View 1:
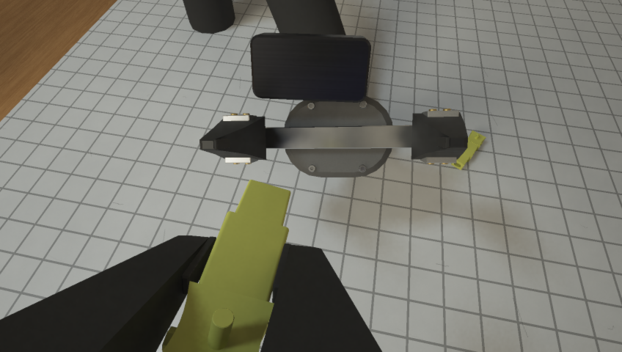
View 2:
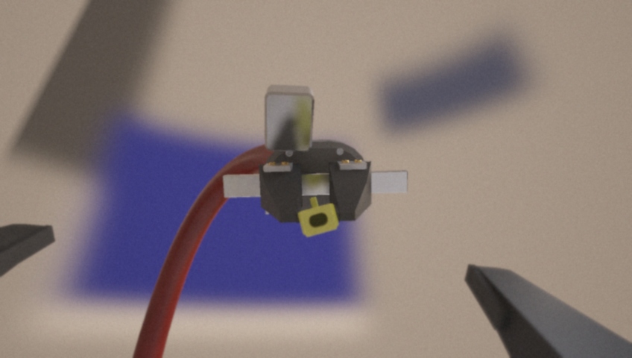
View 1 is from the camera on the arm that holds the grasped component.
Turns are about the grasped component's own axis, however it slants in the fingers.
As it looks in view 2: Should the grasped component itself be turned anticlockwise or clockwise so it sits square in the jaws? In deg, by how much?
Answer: 14° clockwise
